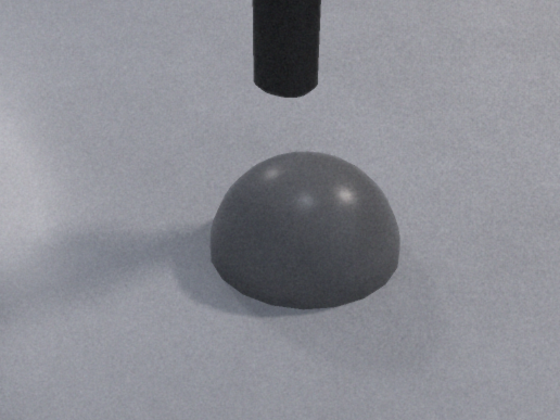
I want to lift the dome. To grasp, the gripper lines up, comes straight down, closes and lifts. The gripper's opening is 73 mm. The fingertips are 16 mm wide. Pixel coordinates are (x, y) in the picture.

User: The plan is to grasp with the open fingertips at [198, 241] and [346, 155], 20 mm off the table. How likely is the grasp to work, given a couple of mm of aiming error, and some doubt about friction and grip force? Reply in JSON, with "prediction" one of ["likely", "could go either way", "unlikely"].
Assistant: {"prediction": "unlikely"}
